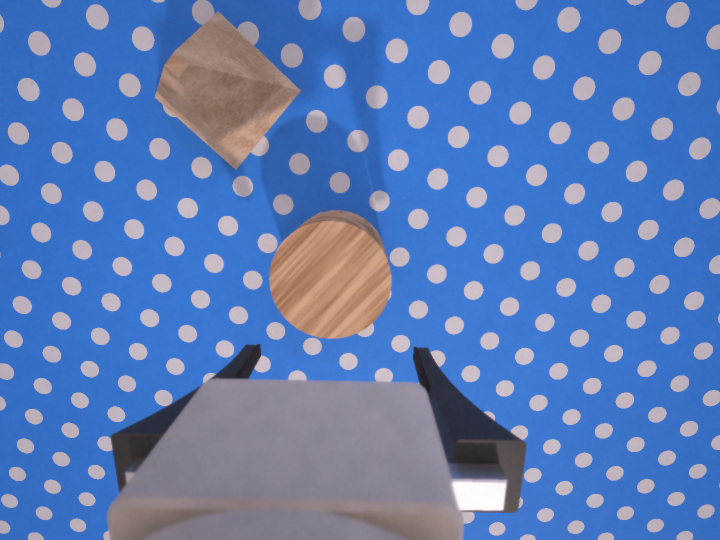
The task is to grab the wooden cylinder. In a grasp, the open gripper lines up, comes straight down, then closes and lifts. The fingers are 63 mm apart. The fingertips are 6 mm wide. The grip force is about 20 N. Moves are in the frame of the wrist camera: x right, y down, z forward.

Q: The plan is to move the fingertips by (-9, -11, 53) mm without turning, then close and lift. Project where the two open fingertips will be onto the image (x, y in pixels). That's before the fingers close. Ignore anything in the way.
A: (267, 309) and (383, 311)

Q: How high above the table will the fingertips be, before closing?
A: 8 mm

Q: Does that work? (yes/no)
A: no
